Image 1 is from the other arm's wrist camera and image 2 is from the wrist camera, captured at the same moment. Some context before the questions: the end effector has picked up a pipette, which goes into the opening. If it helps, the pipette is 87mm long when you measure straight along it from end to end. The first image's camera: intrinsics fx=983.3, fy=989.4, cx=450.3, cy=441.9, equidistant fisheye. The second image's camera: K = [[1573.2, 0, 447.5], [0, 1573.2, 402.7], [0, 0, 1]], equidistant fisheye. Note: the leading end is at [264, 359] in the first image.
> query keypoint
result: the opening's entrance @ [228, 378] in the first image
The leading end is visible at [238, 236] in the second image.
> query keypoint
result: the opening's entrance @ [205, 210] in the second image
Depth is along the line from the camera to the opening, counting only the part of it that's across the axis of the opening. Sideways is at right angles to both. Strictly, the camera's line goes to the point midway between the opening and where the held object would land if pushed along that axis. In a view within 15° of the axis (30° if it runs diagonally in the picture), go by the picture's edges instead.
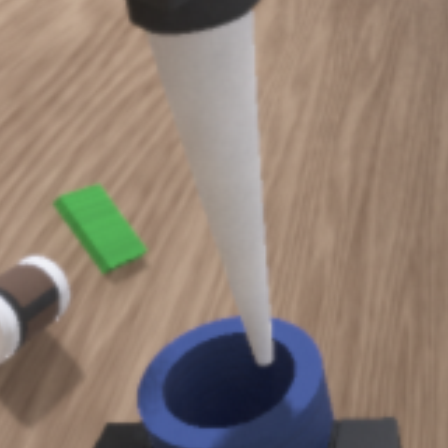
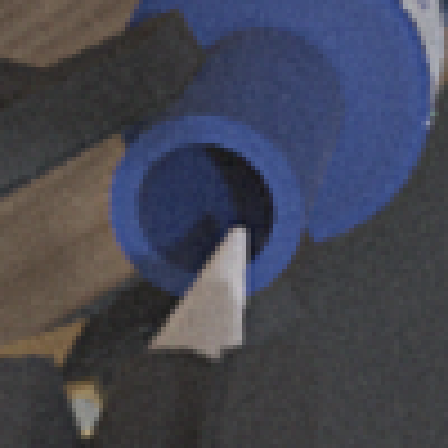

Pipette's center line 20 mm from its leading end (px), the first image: [236, 222]
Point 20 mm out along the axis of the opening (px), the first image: [190, 247]
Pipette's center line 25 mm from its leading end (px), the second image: [208, 321]
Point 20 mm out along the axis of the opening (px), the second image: [170, 273]
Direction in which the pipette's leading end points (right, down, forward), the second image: [0.00, -0.45, 0.89]
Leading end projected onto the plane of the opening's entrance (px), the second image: [239, 234]
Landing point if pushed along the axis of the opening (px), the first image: [266, 364]

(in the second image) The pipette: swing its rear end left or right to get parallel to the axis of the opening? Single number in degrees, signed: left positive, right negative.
2

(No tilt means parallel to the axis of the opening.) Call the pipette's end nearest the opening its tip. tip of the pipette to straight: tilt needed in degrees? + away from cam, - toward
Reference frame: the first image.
+2°

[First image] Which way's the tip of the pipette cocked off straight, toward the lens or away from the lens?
Toward
